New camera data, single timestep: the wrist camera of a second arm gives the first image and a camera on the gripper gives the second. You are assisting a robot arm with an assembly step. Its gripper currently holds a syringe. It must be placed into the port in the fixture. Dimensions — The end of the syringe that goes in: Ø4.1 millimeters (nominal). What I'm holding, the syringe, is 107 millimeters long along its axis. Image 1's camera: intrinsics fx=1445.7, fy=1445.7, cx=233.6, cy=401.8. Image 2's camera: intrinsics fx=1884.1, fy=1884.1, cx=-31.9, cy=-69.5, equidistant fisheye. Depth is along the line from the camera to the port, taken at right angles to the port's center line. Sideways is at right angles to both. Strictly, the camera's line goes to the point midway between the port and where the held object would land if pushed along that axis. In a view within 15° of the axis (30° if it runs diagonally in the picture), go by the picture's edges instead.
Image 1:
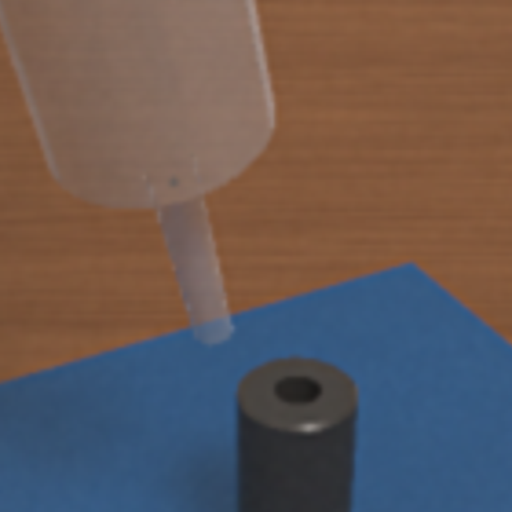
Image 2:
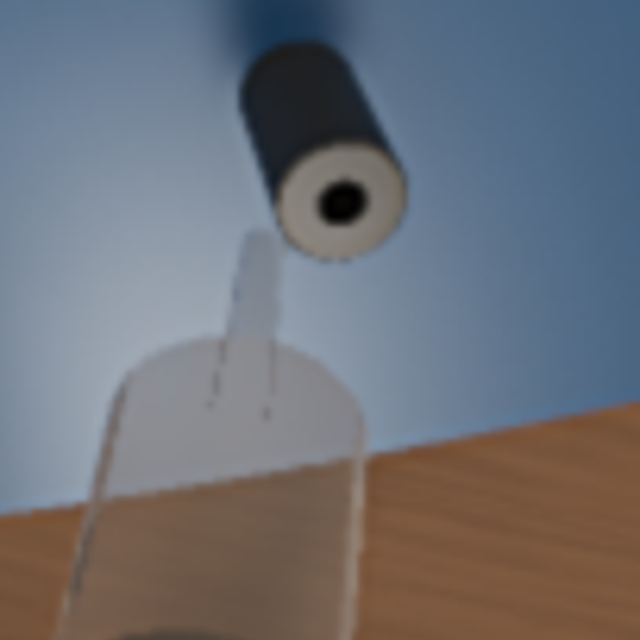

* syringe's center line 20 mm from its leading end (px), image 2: (239, 416)
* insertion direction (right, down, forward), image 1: [0.00, 0.80, 0.60]
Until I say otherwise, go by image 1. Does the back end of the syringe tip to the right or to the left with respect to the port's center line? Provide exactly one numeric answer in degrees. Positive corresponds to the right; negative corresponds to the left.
-10
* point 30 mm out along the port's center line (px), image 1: (307, 85)
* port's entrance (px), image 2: (342, 203)
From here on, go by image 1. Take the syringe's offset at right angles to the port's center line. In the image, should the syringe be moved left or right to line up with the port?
Right
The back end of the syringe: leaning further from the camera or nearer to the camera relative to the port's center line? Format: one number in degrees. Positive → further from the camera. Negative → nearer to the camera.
-11
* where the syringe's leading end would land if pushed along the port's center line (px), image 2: (248, 199)
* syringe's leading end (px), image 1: (213, 331)
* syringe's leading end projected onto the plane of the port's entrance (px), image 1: (214, 402)
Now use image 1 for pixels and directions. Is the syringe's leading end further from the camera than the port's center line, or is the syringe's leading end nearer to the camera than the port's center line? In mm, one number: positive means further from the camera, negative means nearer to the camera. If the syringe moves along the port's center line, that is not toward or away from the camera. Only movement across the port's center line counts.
-2.0
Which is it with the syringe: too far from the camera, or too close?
Too close to the camera, 2.0 mm.
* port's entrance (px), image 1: (297, 390)
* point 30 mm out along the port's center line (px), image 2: (425, 410)
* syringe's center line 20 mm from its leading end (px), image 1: (165, 151)
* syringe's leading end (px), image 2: (263, 246)
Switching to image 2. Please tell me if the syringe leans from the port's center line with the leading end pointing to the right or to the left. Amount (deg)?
15 deg right
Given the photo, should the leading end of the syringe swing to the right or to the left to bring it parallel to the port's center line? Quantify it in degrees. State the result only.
15 deg left
